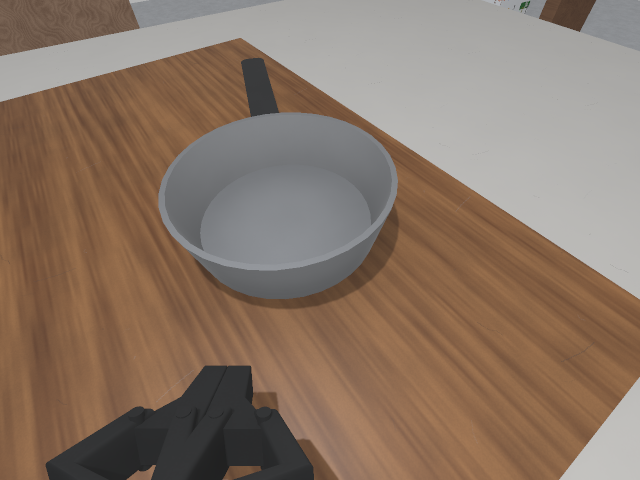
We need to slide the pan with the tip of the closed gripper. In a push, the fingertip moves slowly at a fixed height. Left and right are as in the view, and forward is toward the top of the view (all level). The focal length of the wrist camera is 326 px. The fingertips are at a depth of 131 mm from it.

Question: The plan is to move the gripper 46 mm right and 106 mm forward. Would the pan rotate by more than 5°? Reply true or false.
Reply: true

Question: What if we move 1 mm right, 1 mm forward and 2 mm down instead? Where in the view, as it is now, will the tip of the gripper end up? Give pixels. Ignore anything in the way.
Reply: (232, 378)

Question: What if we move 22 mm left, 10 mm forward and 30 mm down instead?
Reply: (203, 377)

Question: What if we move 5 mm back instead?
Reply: (226, 393)

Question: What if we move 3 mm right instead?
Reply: (235, 380)

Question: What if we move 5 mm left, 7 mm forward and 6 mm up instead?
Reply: (215, 358)

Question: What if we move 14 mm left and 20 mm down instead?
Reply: (207, 393)

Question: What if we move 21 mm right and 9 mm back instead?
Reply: (278, 403)

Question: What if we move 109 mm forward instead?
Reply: (260, 195)
